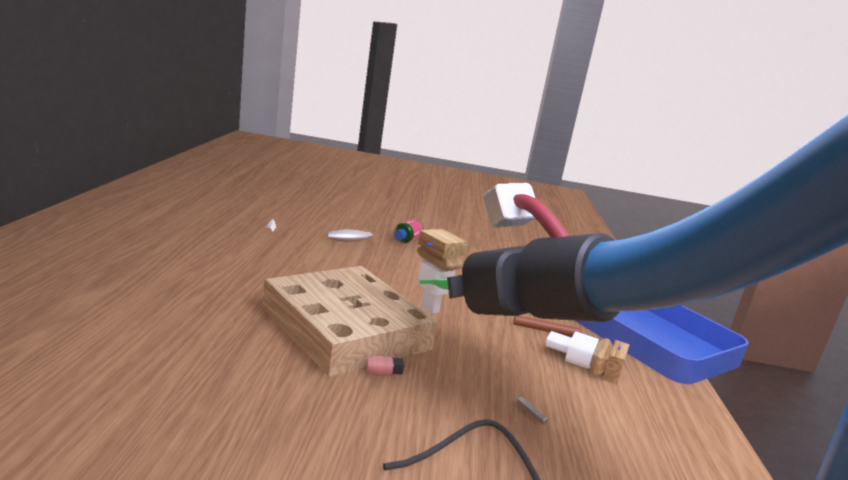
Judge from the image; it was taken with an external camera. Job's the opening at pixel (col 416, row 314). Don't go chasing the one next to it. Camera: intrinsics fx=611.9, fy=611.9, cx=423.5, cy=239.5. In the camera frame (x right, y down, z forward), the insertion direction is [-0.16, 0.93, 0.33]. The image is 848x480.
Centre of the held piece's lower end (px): (429, 309)
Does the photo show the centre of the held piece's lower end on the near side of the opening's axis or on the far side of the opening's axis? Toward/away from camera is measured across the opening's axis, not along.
Far side
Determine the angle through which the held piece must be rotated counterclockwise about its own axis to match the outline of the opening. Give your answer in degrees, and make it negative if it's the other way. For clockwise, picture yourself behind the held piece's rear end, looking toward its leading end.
0
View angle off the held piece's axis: 67°
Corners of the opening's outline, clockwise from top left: (405, 310), (414, 308), (428, 317), (418, 320)
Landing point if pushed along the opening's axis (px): (429, 311)
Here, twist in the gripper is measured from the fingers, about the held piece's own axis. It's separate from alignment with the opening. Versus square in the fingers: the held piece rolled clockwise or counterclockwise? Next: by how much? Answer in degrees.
0°
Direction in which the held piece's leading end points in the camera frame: [-0.18, 0.94, 0.29]
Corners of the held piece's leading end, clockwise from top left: (420, 305), (427, 304), (439, 312), (431, 313)
